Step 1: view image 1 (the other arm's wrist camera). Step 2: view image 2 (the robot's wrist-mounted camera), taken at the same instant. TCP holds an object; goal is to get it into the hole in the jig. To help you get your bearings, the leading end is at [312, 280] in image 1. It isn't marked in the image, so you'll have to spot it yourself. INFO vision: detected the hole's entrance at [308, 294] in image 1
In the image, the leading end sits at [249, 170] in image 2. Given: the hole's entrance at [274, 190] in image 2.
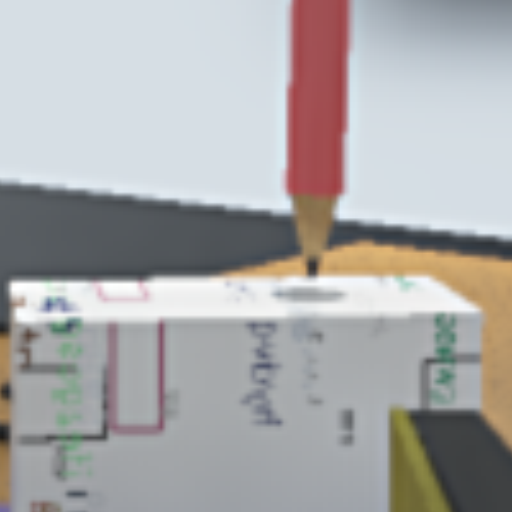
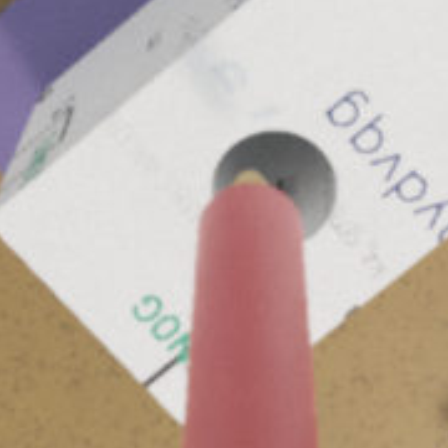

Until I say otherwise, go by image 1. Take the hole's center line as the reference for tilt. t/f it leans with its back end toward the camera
false
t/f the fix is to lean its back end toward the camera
true
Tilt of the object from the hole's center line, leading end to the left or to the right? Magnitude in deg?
1.1 degrees left
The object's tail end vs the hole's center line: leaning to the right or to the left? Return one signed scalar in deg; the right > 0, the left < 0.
1.1
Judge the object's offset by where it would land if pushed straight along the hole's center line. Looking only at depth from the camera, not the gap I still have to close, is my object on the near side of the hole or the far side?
It's on the near side.
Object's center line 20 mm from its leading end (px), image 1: [315, 177]
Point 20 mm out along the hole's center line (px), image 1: [309, 193]
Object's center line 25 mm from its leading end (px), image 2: [250, 266]
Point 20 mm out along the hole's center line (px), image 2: [275, 256]
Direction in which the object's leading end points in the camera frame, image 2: [-0.03, -0.25, 0.97]
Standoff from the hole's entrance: 3.8 mm
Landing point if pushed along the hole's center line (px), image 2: [250, 159]
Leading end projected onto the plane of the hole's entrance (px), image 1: [311, 299]
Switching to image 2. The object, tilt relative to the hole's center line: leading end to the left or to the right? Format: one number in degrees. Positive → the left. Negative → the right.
0.4
